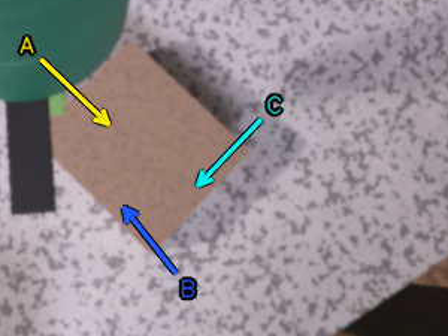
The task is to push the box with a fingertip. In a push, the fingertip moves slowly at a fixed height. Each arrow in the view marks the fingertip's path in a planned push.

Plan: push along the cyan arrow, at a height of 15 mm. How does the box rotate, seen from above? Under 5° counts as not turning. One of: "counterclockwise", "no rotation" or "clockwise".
clockwise
